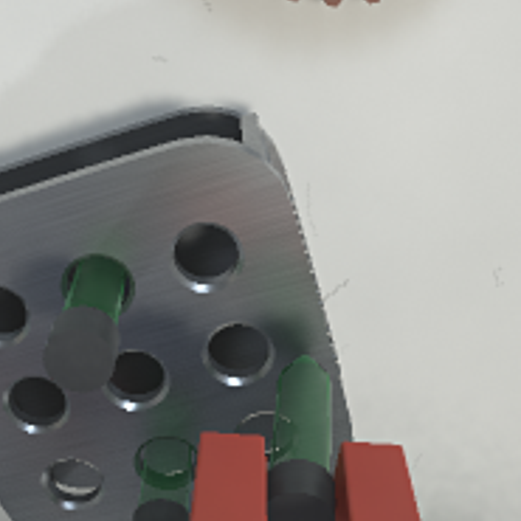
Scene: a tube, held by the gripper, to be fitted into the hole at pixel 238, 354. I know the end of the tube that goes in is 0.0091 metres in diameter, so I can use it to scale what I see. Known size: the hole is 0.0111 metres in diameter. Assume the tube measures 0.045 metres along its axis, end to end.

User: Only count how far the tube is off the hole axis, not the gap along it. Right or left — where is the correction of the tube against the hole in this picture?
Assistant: Left
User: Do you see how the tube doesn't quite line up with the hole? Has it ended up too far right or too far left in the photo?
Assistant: It's ended up too far right.
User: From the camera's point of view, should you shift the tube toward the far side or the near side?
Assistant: The near side
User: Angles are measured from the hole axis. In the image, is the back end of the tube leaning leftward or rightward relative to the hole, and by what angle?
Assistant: Leftward, 6°
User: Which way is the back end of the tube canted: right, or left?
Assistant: It's canted left.
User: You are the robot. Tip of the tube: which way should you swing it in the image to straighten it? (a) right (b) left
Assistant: b
